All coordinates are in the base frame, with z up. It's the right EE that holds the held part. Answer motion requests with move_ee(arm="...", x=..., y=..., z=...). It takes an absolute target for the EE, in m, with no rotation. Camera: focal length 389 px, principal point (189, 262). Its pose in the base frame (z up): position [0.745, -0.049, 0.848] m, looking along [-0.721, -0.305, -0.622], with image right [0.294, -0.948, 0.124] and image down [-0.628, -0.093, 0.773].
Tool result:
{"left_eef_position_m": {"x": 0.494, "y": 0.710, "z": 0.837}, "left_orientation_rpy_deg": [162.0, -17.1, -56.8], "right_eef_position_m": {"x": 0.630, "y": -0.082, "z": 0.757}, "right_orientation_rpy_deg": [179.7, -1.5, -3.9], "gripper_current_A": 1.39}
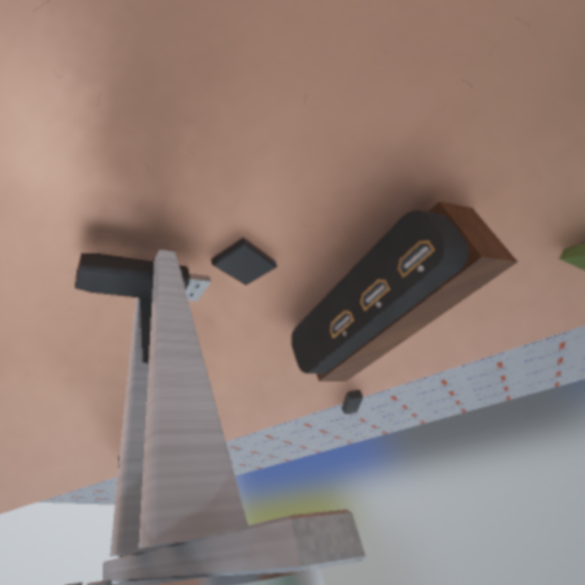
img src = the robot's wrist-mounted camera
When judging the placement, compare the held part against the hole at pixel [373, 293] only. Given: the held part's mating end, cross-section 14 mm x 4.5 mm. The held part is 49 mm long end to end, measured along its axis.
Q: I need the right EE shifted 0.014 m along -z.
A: move_ee(arm="right", x=0.630, y=-0.082, z=0.743)
